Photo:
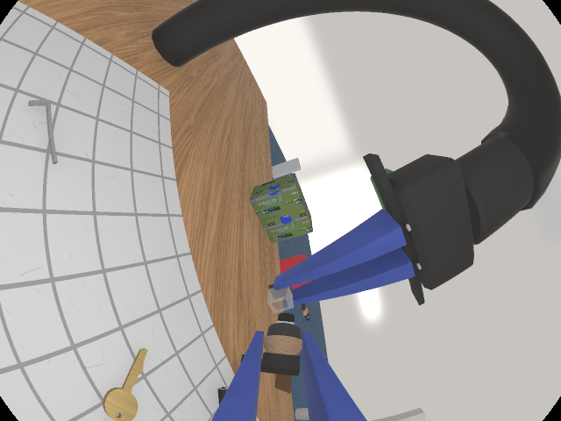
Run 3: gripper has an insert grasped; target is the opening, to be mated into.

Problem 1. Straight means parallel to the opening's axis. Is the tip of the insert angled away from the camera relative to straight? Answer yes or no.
yes
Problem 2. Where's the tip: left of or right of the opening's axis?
right
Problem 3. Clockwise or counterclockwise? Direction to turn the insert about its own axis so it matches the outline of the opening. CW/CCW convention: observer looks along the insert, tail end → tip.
counterclockwise
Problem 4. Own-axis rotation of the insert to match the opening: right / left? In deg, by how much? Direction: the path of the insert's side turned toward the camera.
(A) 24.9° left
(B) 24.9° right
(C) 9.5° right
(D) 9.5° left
A
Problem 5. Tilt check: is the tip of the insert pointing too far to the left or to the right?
right
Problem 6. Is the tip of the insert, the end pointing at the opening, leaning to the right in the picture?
Yes
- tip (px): [286, 315]
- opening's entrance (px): [280, 305]
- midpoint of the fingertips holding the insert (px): [282, 340]
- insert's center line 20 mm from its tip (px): [284, 335]
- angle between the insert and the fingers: 13.5°
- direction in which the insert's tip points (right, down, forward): [0.09, -0.20, 0.98]
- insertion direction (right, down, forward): [0.00, -0.25, 0.97]
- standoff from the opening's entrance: 11 mm
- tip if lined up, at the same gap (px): [280, 315]
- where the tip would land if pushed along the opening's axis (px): [286, 306]
